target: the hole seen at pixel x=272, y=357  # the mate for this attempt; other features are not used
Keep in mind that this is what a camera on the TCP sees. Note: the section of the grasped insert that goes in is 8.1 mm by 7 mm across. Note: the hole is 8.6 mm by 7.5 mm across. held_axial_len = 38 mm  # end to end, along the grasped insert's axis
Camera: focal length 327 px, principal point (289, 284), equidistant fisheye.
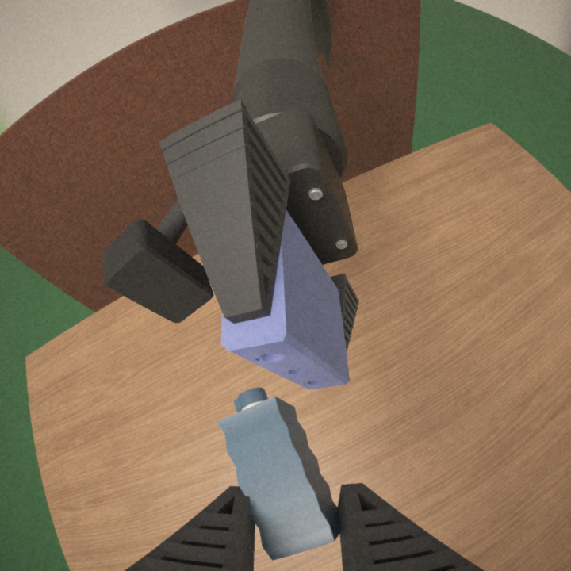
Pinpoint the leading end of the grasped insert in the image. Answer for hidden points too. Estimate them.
(250, 393)
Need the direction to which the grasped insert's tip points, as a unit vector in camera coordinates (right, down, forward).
[-0.36, -0.74, 0.56]
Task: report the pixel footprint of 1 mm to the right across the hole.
3.6
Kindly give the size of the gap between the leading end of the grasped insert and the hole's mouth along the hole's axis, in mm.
12 mm
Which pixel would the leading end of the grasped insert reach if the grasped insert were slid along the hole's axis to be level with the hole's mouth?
(250, 348)
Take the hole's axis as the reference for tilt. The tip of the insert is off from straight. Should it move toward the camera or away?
toward
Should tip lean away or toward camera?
toward
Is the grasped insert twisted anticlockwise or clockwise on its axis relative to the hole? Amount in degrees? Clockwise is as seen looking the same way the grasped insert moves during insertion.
clockwise, 6.8 degrees
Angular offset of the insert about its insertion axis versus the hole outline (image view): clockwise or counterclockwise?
clockwise
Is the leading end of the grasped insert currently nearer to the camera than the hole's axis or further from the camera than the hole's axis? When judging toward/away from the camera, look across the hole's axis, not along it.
nearer
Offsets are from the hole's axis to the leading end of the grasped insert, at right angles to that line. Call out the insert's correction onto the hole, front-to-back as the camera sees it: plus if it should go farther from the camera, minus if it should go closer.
+8 mm
